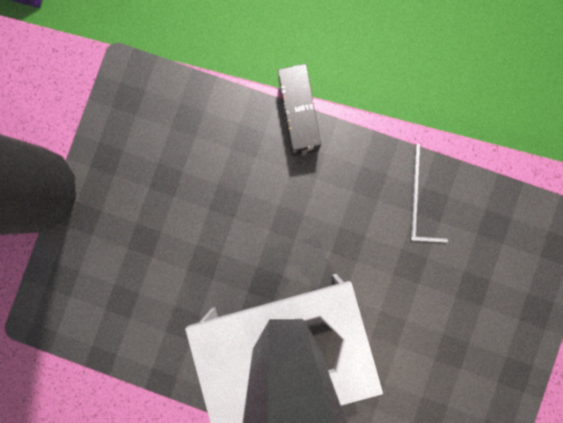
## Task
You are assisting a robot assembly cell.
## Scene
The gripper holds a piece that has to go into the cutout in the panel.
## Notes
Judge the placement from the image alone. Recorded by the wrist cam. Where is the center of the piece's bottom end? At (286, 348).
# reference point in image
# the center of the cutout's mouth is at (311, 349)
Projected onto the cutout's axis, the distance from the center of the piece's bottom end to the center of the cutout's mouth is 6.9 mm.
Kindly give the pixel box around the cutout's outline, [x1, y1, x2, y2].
[281, 318, 342, 380]
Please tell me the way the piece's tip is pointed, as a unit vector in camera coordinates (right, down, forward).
[-0.03, 0.01, 1.00]
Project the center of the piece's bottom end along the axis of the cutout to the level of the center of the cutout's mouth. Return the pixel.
(286, 344)
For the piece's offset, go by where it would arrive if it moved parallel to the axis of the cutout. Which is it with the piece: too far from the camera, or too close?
Too close to the camera, 4.5 mm.
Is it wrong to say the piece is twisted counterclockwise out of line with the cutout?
Yes
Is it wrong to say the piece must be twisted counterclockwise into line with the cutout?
No
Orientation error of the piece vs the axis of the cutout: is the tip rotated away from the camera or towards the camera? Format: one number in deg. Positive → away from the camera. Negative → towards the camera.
-1
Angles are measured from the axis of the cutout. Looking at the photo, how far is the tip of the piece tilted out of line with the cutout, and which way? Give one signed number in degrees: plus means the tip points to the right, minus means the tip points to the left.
-3°
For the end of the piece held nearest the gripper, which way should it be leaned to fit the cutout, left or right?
left
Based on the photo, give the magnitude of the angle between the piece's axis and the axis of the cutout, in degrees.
3
